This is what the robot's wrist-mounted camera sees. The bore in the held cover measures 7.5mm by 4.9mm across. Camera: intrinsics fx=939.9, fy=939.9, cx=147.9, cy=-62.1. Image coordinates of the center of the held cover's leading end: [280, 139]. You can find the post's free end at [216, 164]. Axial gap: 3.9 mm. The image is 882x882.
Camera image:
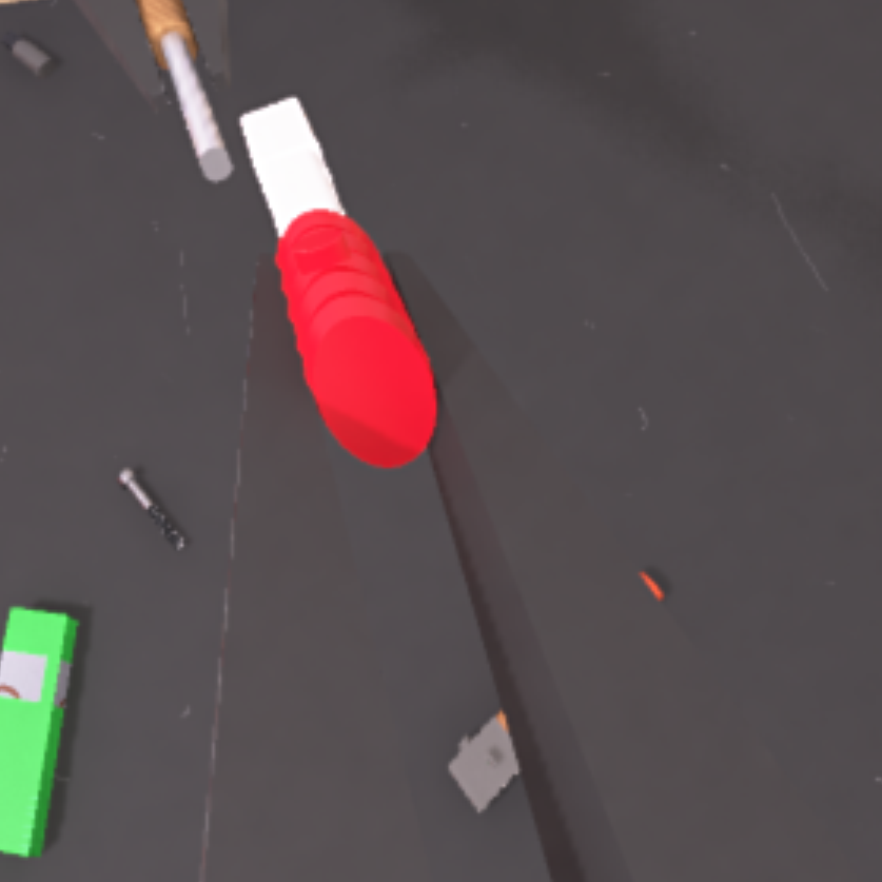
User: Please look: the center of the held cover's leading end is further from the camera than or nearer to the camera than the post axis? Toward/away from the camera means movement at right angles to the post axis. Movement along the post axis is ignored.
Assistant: nearer

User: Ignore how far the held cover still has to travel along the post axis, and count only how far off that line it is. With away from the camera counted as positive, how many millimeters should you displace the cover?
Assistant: 4 mm

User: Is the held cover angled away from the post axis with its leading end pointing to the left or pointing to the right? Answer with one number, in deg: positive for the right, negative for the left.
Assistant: 3

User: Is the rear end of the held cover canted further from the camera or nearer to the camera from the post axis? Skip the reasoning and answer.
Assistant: nearer

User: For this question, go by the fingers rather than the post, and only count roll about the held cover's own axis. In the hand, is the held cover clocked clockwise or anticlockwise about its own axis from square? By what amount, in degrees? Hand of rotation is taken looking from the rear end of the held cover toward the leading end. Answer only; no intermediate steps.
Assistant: 22° anticlockwise

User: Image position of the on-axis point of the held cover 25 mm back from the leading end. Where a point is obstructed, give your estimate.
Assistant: [313, 228]

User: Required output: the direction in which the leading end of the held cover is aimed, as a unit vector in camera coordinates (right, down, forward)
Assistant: [-0.03, -0.25, 0.97]

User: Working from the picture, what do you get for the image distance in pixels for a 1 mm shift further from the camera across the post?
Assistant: 4.7

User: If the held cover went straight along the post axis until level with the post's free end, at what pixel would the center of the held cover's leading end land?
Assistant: [273, 123]

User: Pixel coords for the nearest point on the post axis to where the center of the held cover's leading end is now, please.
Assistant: [221, 181]
